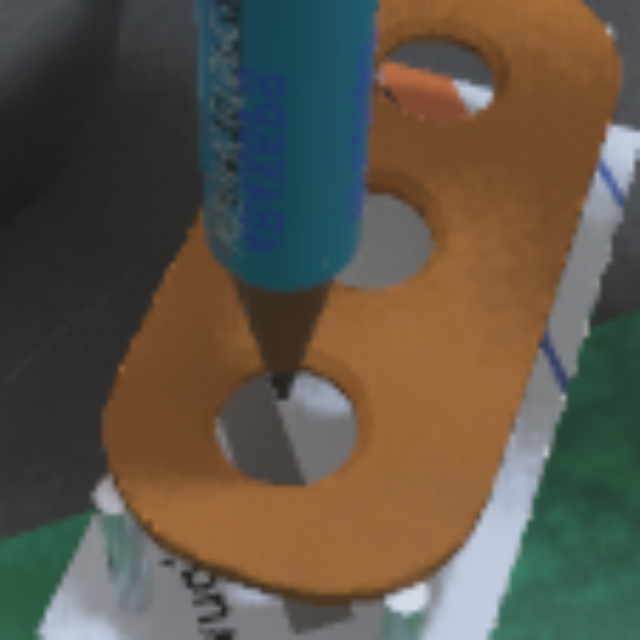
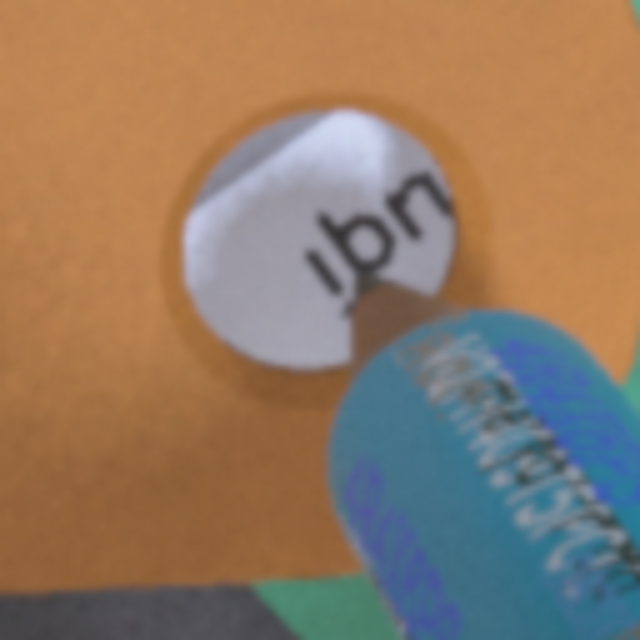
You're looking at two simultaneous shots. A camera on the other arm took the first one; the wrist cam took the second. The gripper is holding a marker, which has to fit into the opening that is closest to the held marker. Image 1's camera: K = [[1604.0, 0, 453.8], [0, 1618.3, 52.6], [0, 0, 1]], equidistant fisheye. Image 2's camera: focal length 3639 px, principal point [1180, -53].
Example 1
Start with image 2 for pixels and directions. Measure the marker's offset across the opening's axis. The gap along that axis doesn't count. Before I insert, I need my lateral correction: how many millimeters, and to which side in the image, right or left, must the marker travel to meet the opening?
1 mm, left
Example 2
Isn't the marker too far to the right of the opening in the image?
Yes
